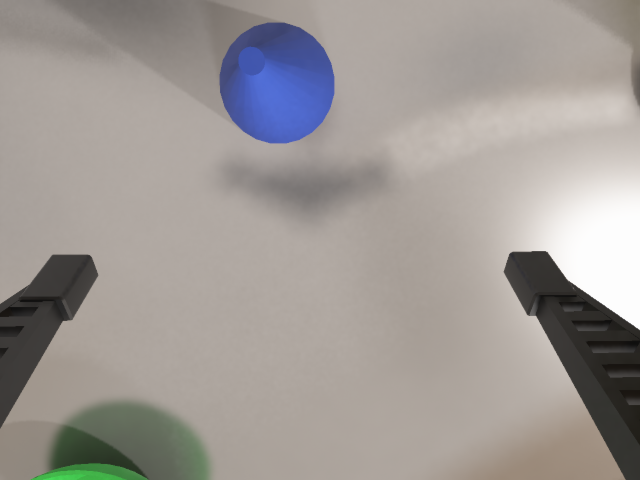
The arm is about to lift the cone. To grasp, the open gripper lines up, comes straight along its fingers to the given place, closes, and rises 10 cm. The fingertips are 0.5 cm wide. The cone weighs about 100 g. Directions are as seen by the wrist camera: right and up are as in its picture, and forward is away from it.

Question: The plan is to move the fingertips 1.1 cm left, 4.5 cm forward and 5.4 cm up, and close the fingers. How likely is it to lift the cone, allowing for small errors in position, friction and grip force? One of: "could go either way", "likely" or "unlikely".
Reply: unlikely

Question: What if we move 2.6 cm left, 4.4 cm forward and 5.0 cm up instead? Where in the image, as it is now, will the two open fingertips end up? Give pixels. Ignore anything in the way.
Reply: (85, 119) and (386, 119)

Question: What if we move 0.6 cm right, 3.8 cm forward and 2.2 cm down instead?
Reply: (168, 320) and (478, 317)
